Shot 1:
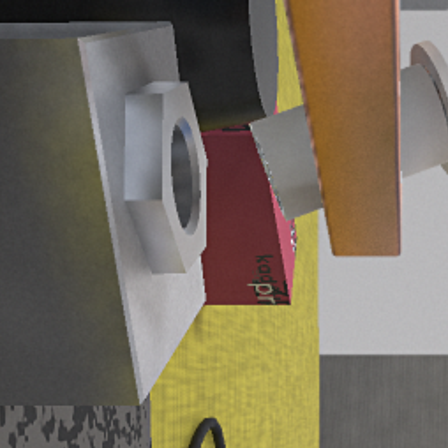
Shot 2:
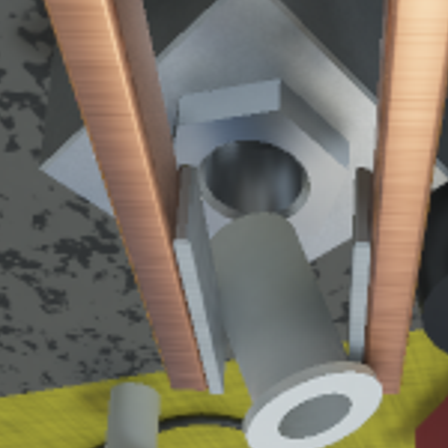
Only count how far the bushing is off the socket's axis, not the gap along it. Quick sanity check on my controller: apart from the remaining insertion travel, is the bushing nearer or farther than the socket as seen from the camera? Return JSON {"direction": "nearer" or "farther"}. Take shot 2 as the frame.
{"direction": "nearer"}
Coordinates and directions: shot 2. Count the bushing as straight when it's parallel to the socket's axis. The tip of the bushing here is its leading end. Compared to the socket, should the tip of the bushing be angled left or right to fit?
Right.
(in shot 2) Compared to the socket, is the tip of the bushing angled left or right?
Left.
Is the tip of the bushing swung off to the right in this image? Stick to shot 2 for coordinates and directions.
No.
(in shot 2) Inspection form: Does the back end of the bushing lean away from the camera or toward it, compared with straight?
The back end leans 3° toward the camera.
